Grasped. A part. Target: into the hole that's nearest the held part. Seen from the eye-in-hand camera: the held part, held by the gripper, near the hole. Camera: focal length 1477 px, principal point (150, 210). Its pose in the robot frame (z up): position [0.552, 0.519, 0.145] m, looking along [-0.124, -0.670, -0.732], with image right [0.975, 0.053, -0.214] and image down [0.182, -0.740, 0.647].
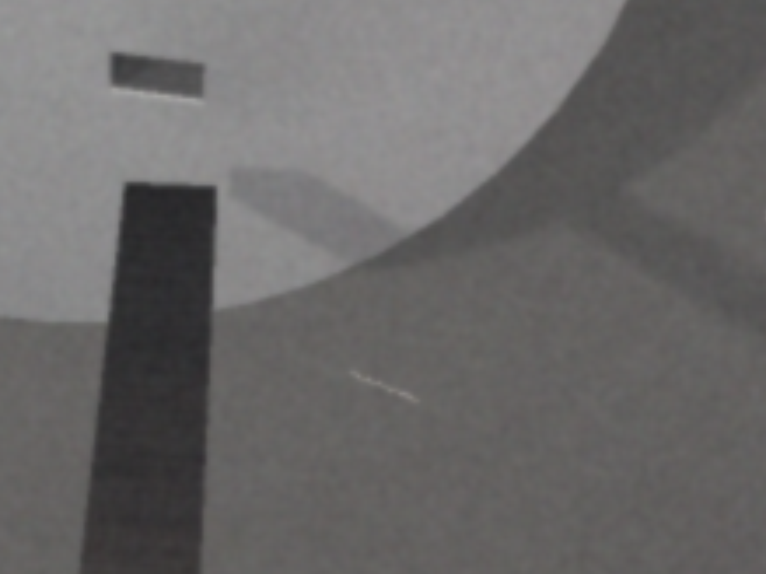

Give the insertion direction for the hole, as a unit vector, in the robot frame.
[0.00, 0.00, -1.00]
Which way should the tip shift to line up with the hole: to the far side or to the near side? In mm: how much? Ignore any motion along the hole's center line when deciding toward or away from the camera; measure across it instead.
Near side, 5.4 mm
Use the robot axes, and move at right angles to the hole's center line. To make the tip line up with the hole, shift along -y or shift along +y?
+y
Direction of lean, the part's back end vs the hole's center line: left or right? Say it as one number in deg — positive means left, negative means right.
-9
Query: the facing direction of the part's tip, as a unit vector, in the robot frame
[-0.15, 0.00, -0.99]
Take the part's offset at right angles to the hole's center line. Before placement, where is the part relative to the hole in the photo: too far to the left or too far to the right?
It's too far to the right.
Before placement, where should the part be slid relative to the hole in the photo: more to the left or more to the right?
It should be slid more to the left.
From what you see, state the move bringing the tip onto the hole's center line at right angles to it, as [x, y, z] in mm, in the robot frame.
[-3.9, 6.3, 0.0]
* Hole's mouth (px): (157, 77)
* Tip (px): (170, 197)
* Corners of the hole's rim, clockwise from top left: (111, 54), (203, 66), (202, 101), (112, 89)
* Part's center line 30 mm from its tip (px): (151, 443)
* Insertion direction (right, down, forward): [0.21, -0.65, 0.73]
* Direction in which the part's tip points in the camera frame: [0.06, -0.67, 0.74]
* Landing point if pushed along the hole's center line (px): (191, 134)
